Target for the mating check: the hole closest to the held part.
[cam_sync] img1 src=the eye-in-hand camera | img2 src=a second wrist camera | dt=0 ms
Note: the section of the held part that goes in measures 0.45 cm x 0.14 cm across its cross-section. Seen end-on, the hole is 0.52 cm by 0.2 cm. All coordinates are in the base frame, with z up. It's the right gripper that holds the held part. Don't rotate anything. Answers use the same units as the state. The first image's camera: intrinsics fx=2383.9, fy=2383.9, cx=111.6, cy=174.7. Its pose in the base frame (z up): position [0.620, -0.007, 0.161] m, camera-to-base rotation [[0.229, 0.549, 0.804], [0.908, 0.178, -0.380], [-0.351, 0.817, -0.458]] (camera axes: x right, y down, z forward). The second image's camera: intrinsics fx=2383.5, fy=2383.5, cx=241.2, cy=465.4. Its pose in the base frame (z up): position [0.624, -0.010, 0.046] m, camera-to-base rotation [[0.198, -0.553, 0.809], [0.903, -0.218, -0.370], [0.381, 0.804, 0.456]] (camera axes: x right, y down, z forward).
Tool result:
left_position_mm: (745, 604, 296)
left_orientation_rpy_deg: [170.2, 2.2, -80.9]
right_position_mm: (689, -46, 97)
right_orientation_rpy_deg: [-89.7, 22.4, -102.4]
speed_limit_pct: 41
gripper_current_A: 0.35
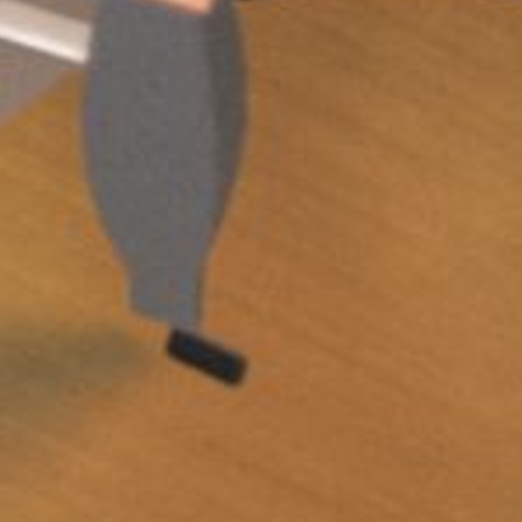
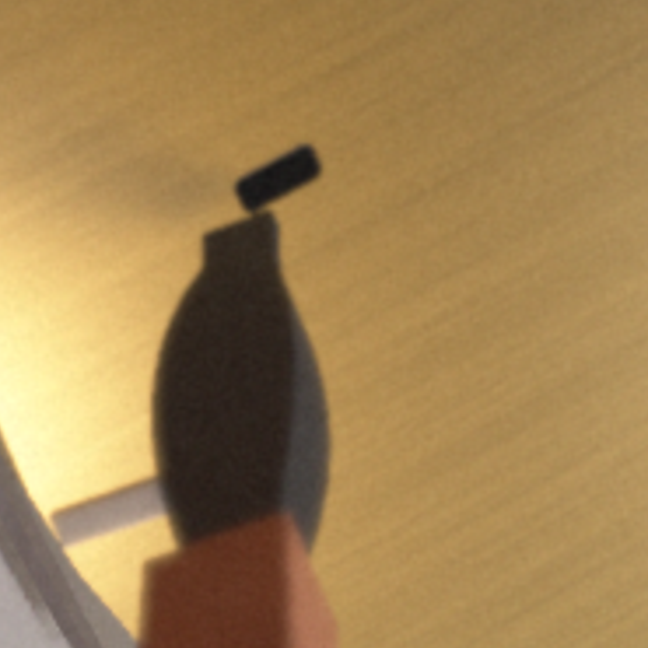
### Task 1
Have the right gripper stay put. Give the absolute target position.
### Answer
(689, -46, 97)

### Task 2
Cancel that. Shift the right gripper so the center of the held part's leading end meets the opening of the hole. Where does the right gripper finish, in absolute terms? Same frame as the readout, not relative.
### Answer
(694, -45, 97)
